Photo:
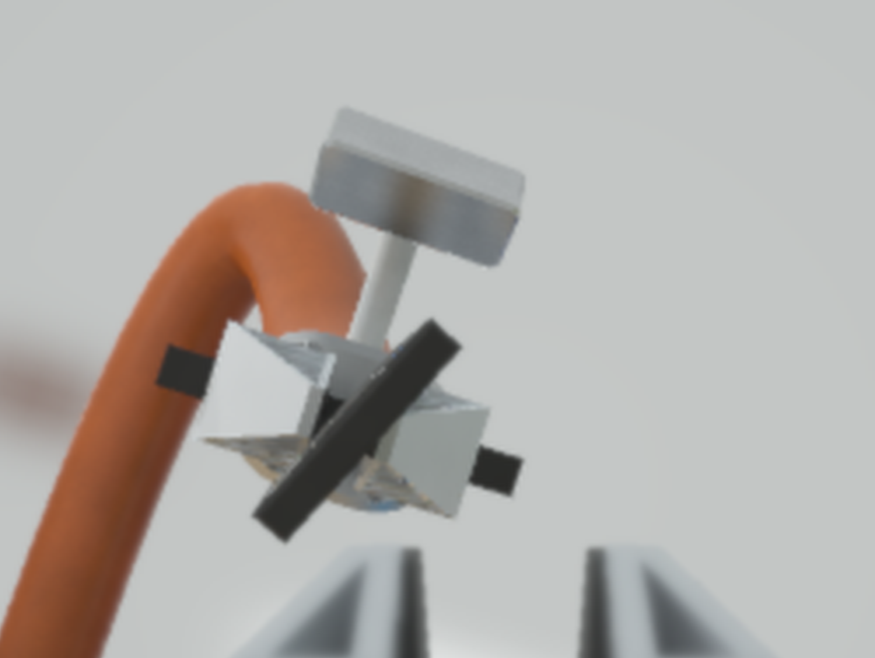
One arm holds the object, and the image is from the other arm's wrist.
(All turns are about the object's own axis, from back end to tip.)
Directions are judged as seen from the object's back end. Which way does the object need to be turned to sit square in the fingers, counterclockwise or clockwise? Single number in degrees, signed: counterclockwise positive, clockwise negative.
-24
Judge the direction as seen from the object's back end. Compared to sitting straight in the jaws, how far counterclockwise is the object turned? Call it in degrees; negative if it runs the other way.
24
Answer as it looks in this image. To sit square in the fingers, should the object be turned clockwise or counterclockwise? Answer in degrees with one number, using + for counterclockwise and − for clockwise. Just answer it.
24
